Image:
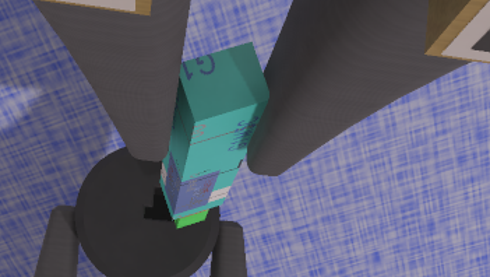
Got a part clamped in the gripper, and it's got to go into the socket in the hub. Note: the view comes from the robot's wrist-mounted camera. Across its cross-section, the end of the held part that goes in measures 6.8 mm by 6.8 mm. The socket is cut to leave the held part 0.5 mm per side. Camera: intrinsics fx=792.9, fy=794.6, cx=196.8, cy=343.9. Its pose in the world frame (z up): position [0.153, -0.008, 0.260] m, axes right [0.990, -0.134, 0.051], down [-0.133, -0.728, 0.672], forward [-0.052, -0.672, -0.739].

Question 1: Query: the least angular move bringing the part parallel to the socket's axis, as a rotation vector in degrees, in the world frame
[8, -2, 1]

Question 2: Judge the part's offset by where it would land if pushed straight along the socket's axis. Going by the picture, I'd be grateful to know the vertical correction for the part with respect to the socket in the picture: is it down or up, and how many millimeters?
Up, 2.2 mm

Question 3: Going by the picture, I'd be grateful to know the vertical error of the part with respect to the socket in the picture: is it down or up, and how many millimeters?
Down, 2.2 mm

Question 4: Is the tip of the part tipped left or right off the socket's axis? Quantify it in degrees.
left, 1°

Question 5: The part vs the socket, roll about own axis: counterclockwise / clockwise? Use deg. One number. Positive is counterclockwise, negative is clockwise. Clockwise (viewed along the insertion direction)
23

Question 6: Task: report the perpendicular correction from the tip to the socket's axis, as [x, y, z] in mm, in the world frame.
[-5.3, 2.7, -1.4]

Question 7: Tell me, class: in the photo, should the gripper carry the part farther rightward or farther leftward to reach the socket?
It should carry it farther leftward.

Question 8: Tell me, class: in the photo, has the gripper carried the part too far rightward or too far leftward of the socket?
It has carried it too far rightward.

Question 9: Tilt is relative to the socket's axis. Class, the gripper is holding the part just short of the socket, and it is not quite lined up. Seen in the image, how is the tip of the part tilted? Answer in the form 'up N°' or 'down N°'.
down 8°
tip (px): (186, 210)
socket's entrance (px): (161, 203)
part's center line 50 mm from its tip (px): (206, 142)
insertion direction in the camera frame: [-0.06, -0.07, 1.00]

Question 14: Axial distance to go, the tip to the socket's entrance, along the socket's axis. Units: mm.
Hard to tell when looking along the axis: roughly 0 to 19 mm. A side view would help.
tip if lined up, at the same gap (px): (161, 201)
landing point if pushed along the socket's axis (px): (184, 213)
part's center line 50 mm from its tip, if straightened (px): (199, 182)
